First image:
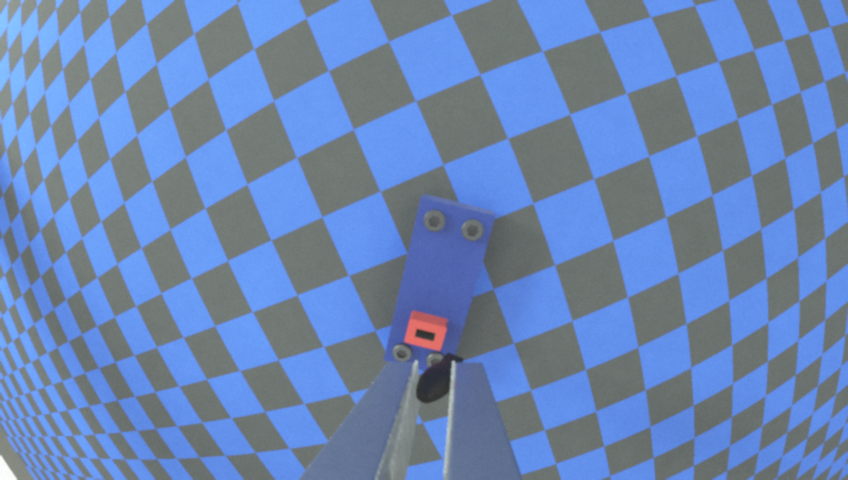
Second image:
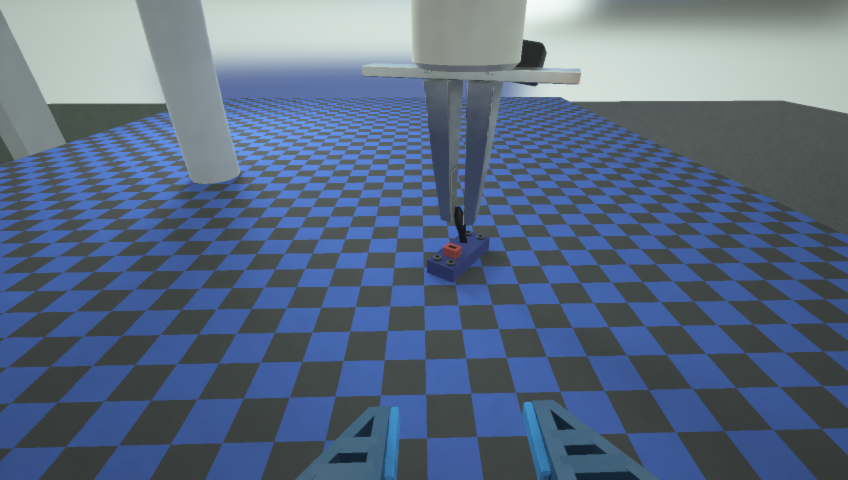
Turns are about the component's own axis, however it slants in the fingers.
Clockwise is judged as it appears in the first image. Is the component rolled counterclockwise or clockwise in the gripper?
Clockwise
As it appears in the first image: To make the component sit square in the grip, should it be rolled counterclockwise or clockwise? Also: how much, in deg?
Counterclockwise, 18 deg
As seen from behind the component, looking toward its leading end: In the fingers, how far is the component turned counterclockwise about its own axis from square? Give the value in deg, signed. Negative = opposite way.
-18
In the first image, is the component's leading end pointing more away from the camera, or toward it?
Away
